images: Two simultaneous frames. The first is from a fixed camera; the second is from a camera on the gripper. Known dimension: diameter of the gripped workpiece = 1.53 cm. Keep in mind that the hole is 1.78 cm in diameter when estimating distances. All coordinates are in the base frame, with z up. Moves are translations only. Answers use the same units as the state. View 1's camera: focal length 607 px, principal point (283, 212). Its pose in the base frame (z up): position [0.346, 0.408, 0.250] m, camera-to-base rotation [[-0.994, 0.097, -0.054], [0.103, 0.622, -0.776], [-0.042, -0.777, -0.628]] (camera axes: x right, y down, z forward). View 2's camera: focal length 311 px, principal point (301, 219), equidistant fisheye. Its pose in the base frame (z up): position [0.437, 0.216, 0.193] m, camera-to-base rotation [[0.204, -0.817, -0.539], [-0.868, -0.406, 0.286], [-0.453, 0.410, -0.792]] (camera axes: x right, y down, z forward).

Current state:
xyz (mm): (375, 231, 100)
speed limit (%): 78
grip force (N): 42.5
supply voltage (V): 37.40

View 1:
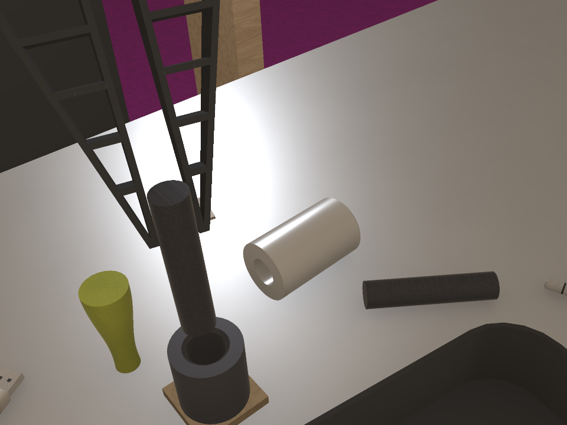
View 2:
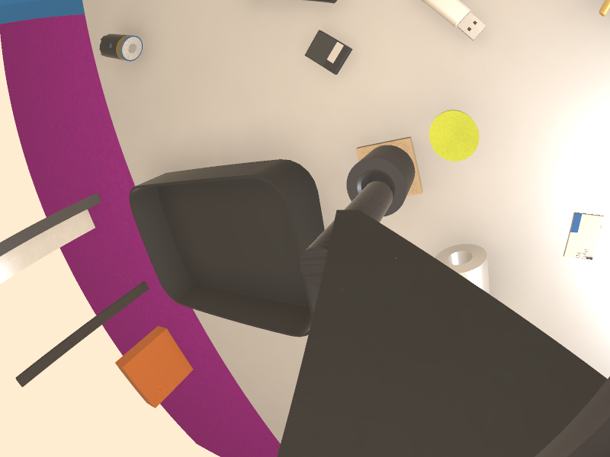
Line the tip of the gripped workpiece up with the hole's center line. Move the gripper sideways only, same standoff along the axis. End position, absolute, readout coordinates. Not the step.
(373, 235, 100)
